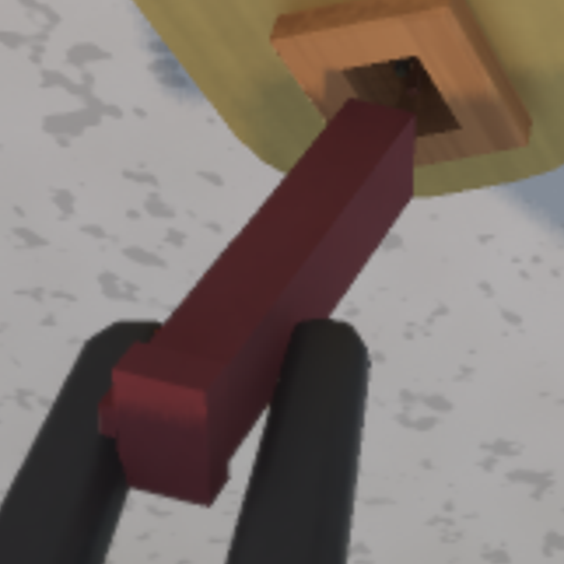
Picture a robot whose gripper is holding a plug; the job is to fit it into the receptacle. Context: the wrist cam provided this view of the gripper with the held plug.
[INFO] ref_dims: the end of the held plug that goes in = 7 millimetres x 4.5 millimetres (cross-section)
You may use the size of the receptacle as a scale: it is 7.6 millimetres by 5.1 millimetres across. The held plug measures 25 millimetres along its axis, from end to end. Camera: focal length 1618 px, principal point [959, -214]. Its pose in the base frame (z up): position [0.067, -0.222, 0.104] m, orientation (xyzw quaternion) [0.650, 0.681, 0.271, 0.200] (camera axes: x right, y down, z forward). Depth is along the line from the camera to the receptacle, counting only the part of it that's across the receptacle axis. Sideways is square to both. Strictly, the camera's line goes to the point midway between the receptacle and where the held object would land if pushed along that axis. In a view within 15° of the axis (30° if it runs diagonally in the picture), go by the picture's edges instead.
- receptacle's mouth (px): [402, 99]
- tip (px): [383, 145]
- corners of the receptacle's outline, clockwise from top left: [340, 69], [417, 55], [462, 128], [388, 142]
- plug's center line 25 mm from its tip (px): [164, 437]
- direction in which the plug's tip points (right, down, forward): [0.14, -0.41, 0.90]
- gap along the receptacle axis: 0.13 cm
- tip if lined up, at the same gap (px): [398, 115]
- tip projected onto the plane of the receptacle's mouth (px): [387, 129]
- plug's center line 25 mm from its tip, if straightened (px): [293, 514]
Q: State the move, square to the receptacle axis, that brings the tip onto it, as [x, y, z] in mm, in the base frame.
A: [-3.0, 1.4, 0.0]
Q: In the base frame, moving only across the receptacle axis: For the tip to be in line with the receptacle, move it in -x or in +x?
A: -x
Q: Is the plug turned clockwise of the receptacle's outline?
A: Yes.
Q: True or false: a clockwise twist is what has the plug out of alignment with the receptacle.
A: True
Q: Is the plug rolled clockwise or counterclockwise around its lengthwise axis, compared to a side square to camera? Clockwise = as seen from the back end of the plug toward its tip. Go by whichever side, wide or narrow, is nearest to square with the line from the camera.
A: counterclockwise
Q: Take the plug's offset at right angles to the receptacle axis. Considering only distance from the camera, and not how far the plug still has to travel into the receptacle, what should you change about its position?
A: Move it closer to the camera
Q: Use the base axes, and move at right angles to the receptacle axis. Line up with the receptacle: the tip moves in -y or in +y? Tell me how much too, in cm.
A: +y, 0.14 cm
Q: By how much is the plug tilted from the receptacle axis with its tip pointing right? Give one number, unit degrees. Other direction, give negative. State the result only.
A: +17
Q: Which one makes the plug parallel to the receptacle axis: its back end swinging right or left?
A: right
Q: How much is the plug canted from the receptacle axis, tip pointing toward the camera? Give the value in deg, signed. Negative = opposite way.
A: -10
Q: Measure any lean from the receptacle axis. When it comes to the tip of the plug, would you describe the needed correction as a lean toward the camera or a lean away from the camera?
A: Toward
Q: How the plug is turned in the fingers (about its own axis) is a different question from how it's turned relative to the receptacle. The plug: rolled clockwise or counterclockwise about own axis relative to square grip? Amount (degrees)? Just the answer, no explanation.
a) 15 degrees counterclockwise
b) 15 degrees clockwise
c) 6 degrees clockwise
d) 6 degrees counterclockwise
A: c
